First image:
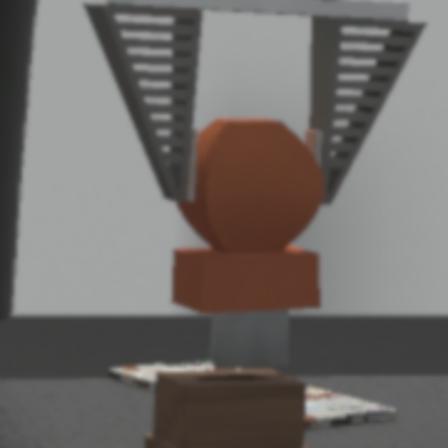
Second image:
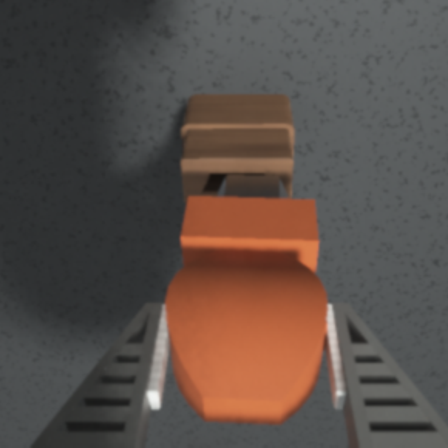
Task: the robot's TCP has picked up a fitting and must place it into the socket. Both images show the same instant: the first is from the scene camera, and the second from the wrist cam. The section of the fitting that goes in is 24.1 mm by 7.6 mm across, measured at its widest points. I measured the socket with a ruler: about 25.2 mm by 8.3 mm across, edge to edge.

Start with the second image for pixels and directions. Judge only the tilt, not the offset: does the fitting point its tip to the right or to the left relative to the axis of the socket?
right

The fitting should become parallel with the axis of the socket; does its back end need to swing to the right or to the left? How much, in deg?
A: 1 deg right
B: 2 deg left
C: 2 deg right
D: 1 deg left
C

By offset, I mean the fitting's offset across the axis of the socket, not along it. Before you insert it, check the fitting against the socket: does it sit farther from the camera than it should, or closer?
Closer
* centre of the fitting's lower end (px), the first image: [244, 365]
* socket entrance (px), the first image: [231, 377]
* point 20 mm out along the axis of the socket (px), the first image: [234, 306]
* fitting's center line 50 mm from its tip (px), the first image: [247, 190]
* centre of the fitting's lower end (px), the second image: [252, 183]
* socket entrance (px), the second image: [237, 183]
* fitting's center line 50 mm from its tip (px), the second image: [246, 320]
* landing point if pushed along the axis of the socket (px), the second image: [252, 178]
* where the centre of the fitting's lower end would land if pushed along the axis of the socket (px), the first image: [244, 375]
